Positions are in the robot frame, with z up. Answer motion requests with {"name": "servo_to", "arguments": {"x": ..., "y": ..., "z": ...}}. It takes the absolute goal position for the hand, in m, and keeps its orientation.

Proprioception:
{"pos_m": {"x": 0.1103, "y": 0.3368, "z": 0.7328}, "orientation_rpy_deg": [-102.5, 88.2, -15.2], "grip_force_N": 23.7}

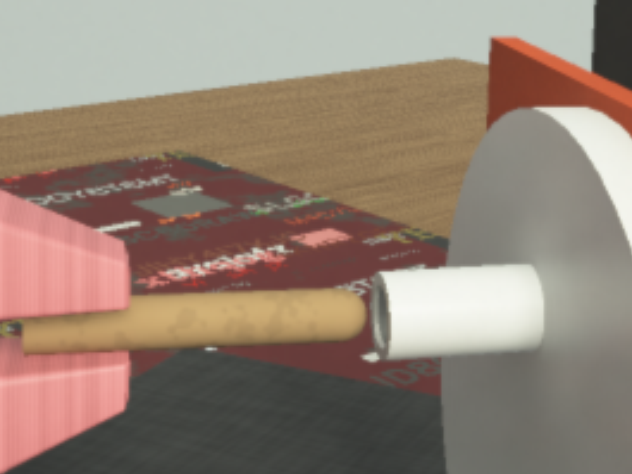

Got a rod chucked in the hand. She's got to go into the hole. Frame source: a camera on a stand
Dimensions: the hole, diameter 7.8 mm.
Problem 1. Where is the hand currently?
{"x": 0.1103, "y": 0.3368, "z": 0.7328}
